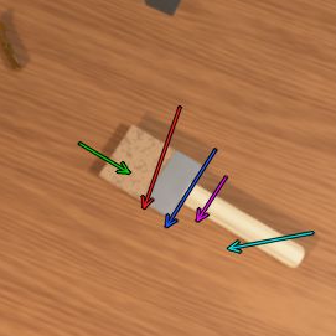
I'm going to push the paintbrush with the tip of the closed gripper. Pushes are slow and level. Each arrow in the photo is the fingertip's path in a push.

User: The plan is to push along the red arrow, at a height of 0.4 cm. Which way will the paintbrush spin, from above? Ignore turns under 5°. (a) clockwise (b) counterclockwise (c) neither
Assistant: b

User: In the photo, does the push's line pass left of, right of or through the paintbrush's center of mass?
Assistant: Left of it

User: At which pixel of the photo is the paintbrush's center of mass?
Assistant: (186, 192)

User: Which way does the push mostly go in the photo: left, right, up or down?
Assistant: down

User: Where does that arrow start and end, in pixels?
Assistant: From (179, 107) to (144, 207)
